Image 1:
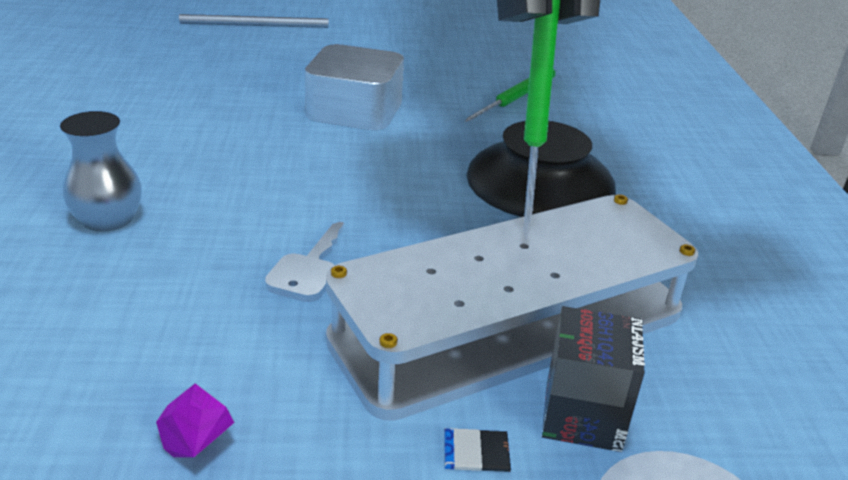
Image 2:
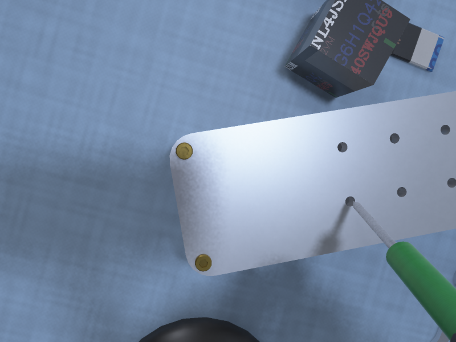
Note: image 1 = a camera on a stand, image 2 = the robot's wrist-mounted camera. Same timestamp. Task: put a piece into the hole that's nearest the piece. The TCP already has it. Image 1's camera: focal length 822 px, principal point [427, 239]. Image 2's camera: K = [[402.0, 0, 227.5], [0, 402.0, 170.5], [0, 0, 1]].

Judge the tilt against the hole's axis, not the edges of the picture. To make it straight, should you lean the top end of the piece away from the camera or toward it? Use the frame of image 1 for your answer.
toward
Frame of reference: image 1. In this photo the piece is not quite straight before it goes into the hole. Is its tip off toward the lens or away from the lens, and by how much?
Toward the lens, 14°
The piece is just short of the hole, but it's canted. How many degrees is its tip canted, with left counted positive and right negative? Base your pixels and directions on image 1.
-3°
